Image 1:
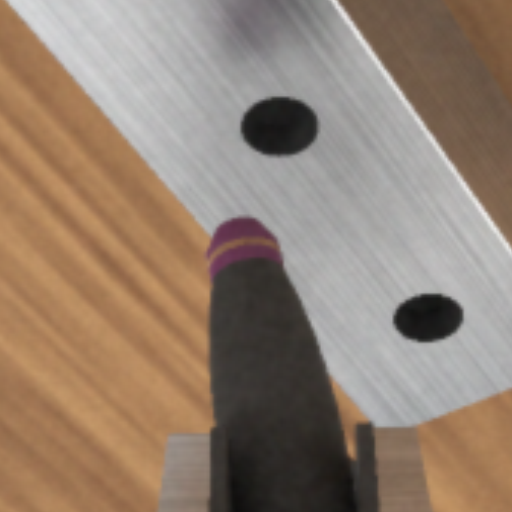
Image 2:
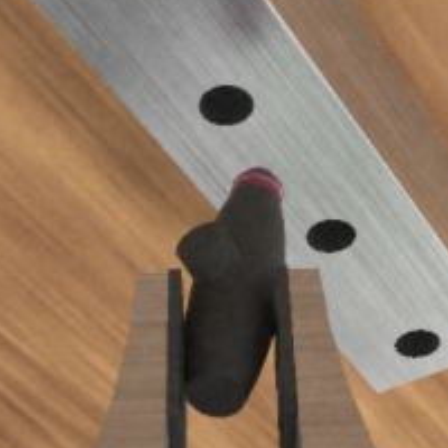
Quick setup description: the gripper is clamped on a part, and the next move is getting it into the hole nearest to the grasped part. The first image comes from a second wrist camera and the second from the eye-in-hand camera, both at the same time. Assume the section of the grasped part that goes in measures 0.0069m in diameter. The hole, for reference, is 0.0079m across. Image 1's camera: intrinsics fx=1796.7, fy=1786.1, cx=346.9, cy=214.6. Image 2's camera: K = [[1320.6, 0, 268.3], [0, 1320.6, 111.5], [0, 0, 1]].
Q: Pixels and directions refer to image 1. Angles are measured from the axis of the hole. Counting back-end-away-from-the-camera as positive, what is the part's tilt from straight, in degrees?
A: 11 degrees
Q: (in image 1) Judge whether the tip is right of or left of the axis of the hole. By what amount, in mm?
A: 4.1 mm left
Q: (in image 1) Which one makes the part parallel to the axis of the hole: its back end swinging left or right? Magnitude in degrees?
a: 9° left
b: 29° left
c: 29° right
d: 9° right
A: a
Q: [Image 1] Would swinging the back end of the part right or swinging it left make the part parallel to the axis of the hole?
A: Left
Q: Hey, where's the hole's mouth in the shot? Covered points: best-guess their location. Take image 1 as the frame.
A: (279, 127)
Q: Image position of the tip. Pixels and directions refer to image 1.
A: (238, 231)
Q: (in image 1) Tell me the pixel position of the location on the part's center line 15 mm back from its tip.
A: (265, 364)
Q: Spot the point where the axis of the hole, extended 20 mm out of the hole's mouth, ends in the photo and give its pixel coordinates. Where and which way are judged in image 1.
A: (283, 265)
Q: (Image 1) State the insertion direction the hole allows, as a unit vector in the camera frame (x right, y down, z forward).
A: [-0.04, -0.68, 0.73]
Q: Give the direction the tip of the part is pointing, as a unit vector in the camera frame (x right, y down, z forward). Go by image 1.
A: [-0.20, -0.79, 0.58]
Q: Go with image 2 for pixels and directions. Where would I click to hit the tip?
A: (259, 181)
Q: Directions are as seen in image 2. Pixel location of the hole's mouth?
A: (226, 105)
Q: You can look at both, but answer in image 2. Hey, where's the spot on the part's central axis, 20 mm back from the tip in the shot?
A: (240, 275)
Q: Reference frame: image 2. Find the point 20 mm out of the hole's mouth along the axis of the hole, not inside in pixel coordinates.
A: (229, 208)
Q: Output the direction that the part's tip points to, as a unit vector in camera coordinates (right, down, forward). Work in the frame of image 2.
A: [0.11, -0.53, 0.84]
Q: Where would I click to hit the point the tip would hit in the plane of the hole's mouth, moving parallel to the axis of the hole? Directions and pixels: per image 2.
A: (255, 104)
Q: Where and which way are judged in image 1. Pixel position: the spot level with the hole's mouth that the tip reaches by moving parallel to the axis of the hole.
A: (238, 128)
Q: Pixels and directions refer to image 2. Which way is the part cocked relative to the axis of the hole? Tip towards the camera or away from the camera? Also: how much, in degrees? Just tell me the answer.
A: 11° away
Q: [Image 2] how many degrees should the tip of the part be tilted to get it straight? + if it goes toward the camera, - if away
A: +11°
